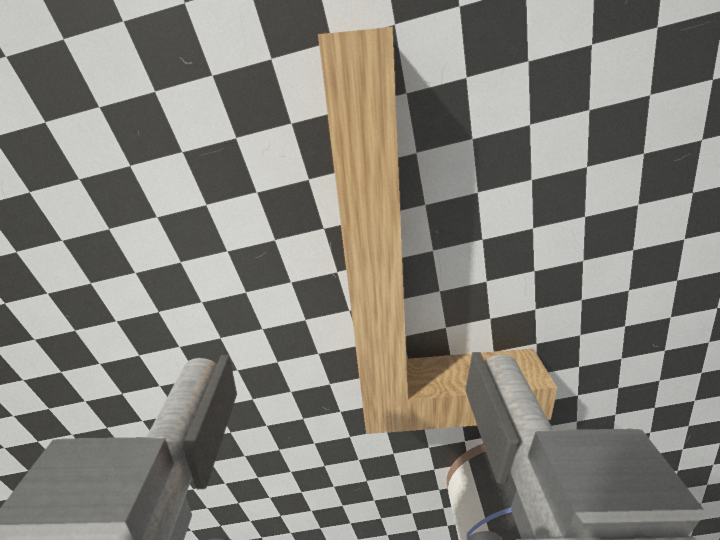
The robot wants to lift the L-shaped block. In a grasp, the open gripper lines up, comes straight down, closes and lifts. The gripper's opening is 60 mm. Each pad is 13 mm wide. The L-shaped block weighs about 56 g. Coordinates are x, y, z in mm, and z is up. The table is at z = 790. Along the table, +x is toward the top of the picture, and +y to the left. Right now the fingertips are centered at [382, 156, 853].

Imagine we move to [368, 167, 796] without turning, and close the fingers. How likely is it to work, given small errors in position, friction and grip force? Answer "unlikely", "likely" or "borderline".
borderline
